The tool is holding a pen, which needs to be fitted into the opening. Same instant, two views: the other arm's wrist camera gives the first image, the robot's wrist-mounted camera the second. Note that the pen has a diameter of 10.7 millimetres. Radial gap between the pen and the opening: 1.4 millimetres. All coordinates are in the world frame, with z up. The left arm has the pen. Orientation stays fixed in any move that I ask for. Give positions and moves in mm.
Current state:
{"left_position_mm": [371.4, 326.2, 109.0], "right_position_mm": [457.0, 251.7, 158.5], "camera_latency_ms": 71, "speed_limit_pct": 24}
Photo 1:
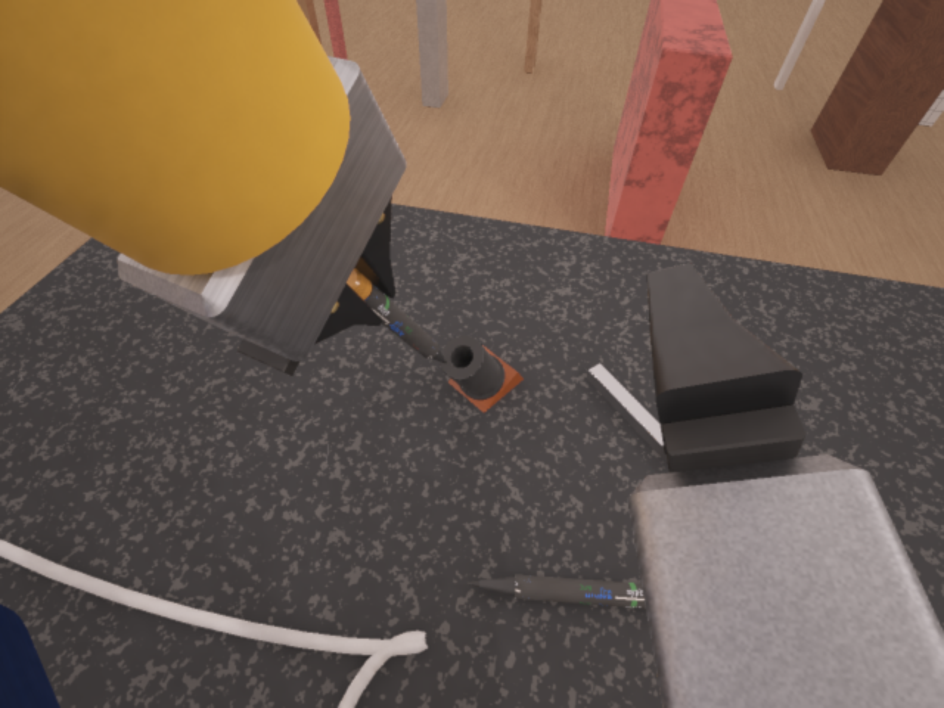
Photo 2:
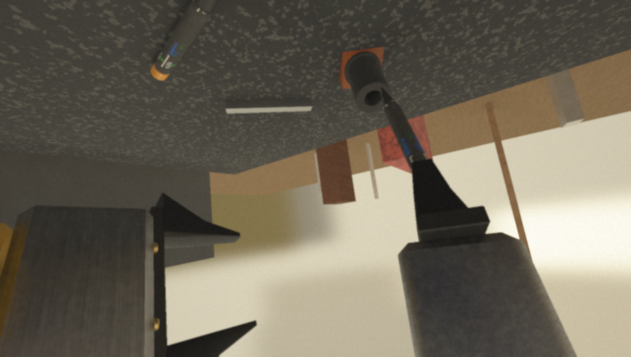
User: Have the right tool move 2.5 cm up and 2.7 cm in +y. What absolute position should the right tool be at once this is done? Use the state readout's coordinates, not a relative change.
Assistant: [457.0, 278.7, 183.5]
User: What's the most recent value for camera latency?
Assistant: 71 ms
